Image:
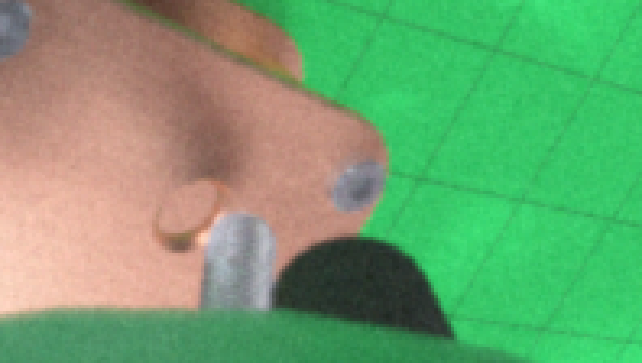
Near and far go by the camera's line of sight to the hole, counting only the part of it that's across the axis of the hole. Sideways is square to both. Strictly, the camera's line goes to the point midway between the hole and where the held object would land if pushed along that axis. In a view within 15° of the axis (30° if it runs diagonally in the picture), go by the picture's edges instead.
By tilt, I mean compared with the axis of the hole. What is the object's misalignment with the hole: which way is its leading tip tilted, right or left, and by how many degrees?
Right, 20 degrees
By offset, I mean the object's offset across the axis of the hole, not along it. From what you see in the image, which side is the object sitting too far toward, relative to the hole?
The right
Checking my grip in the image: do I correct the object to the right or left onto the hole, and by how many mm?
Left, 2.1 mm
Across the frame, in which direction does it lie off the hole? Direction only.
right
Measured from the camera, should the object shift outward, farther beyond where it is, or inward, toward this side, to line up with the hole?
Inward
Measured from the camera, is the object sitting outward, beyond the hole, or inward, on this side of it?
Outward
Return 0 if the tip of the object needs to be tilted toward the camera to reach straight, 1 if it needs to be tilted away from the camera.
0
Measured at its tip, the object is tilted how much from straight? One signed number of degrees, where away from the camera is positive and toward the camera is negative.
+25°
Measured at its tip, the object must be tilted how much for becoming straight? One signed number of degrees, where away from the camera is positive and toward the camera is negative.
-25°
